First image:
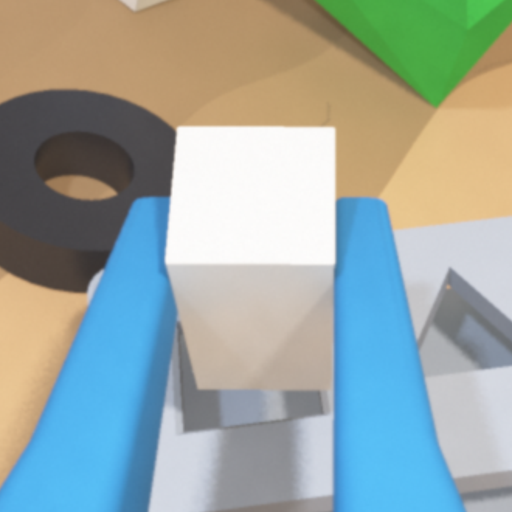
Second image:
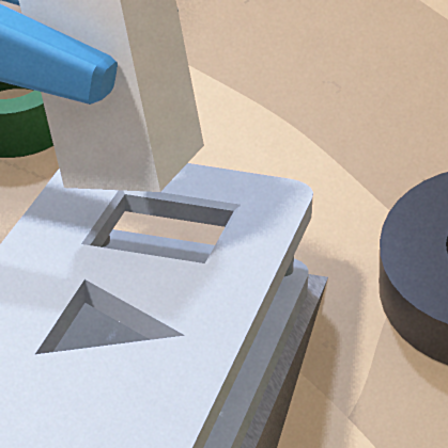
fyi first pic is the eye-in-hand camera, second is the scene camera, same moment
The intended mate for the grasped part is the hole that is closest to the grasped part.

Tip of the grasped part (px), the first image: [266, 329]
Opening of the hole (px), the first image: [247, 362]
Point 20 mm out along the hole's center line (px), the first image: [235, 277]
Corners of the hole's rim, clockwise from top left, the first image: [176, 317], [305, 301], [323, 410], [182, 428]
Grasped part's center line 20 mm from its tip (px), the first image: [259, 259]
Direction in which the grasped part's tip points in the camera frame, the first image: [-0.01, 0.50, 0.87]
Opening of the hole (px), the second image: [163, 223]
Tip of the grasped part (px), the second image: [135, 166]
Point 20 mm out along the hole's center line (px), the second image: [164, 123]
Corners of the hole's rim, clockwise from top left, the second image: [124, 189], [234, 206], [203, 260], [88, 242]
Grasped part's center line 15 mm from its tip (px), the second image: [118, 86]
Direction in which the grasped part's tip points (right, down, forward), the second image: [0.09, 0.86, 0.49]
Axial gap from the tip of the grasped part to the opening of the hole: 12.6 mm
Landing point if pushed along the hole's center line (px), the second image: [135, 229]
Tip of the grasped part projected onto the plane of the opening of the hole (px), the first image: [272, 381]
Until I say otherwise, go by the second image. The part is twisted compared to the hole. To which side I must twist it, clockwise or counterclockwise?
Counterclockwise
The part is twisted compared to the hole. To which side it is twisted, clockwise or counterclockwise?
Clockwise
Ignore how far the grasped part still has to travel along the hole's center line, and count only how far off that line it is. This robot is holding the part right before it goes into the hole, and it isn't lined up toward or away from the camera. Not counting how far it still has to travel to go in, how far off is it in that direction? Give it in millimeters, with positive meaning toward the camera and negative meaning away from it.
+2.2 mm
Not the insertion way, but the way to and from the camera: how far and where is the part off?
2.2 mm too close to the camera
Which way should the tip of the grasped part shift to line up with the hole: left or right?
Right
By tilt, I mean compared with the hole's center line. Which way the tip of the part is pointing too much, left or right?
It points too much to the right.
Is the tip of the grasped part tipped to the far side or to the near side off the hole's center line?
Near side
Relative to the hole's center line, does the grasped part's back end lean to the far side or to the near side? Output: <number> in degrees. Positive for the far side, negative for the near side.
3
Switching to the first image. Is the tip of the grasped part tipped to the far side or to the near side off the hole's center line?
Far side
